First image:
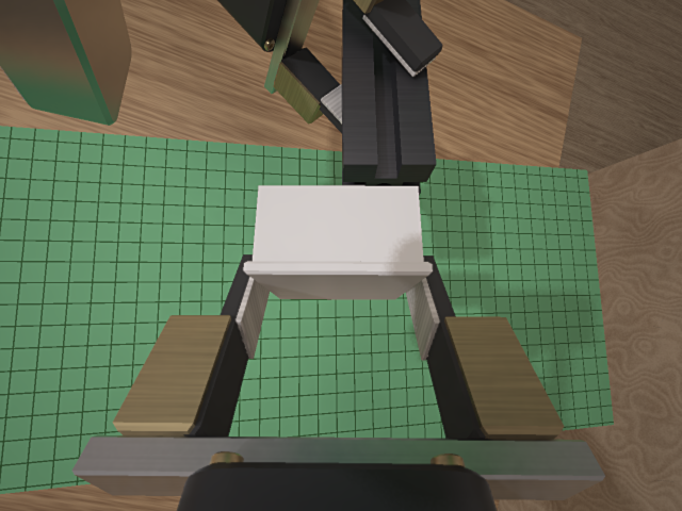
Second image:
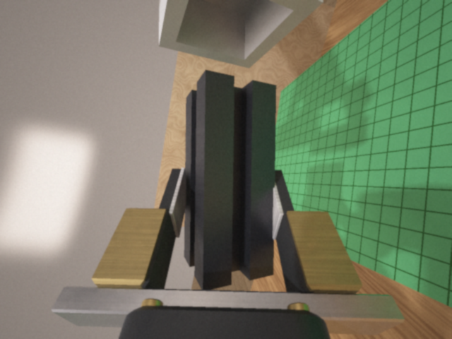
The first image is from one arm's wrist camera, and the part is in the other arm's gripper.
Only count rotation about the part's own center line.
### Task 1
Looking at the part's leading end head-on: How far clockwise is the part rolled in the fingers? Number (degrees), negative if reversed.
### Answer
-24.3
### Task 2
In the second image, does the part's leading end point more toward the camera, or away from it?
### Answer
away
